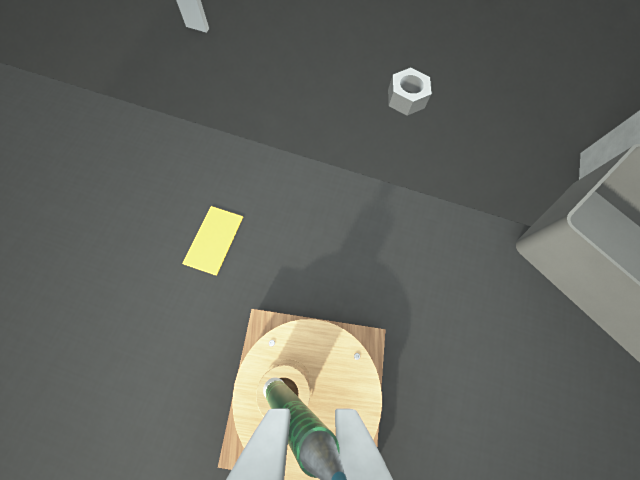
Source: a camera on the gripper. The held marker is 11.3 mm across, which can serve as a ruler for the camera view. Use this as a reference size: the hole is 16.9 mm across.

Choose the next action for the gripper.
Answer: Tilt the held marker's rear end 13 degrees to the left and 4 degrees toward the top of the picture, pivoting on its leading end. Shift the held marker 4 mm to the right and 4 mm toward the bottom of the picture. Then guide it straight in.

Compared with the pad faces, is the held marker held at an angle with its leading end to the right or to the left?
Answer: left

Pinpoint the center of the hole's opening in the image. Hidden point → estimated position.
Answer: (283, 394)

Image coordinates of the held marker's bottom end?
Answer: (274, 388)

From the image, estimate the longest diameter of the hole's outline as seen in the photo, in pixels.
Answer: 35

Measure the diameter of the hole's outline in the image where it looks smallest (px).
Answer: 31

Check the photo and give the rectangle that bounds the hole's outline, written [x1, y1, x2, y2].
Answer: [267, 377, 298, 411]

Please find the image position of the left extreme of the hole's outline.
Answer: (267, 394)

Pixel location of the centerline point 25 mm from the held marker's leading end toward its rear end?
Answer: (280, 398)

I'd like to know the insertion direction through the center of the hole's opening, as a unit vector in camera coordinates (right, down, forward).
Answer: [-0.03, 0.34, 0.94]

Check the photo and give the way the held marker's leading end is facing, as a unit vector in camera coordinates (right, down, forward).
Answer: [-0.25, 0.27, 0.93]

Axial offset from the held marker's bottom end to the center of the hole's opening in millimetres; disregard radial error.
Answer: Can't tell exactly from nearly end-on: probably 4 to 24 mm. A look from the side would help.

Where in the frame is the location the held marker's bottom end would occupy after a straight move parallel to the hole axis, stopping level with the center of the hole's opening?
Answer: (275, 387)

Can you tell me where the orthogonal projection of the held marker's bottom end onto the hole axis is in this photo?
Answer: (281, 396)
